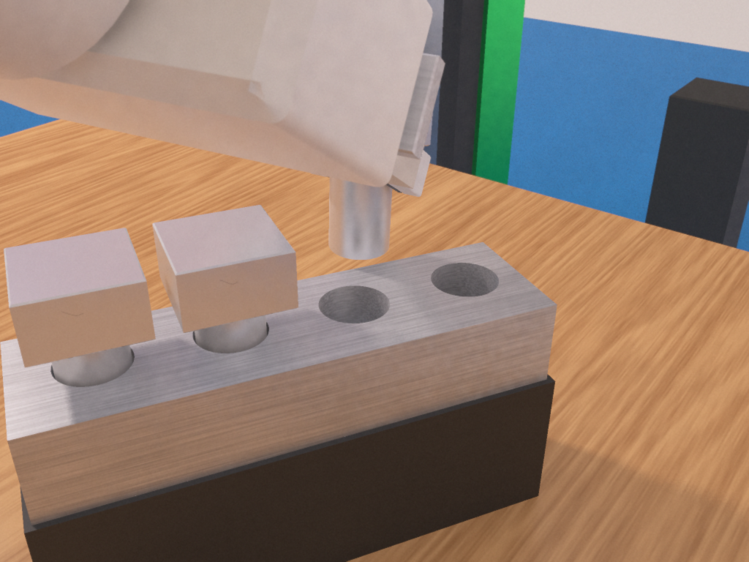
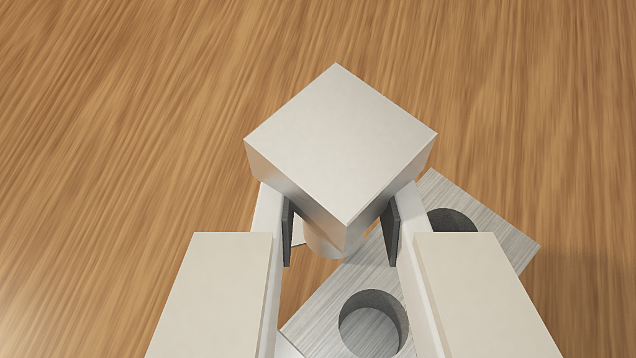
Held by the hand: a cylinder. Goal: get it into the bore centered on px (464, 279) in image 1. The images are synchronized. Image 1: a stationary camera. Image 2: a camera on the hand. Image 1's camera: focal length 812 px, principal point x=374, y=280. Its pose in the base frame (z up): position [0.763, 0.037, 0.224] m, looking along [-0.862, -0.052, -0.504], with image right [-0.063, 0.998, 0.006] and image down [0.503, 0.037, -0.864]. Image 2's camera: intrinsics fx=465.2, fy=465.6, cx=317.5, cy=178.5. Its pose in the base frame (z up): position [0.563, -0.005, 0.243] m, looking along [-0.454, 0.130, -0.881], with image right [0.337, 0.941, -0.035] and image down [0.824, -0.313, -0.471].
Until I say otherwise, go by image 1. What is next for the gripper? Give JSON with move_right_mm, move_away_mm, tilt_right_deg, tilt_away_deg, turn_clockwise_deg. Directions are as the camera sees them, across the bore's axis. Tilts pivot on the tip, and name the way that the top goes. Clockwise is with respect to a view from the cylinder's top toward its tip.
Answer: {"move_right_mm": 37.5, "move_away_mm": -16.1, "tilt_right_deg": -2, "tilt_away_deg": 1, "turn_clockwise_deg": 0}
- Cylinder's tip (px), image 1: x=359, y=244
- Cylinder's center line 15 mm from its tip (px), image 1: x=360, y=207
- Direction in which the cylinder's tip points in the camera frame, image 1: [-0.04, 0.86, 0.52]
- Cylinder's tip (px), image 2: x=333, y=229
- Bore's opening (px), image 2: x=446, y=237
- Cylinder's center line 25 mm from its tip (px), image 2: x=335, y=199
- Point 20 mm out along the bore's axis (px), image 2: x=459, y=215
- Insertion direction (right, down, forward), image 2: [0.04, 0.47, 0.88]
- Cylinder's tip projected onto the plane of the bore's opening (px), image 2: x=333, y=233
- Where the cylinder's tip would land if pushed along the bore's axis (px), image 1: x=359, y=253

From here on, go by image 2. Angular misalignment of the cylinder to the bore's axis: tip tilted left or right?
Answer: Left
